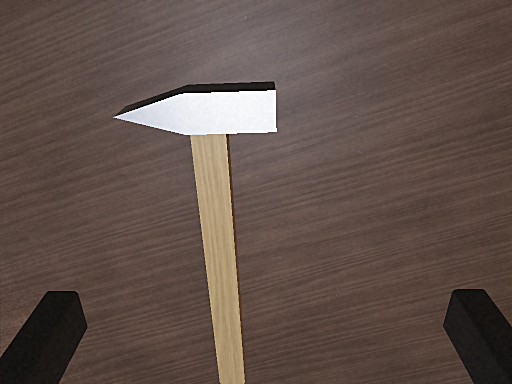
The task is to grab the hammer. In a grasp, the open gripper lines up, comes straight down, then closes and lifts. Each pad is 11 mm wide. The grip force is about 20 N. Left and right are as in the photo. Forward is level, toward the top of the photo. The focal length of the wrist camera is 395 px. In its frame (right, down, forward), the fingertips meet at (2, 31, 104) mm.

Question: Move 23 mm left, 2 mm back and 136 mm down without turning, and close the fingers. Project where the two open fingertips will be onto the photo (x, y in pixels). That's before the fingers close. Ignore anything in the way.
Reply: (138, 140) and (304, 138)

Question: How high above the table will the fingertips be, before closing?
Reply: 12 mm

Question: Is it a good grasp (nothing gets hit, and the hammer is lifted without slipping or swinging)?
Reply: Yes
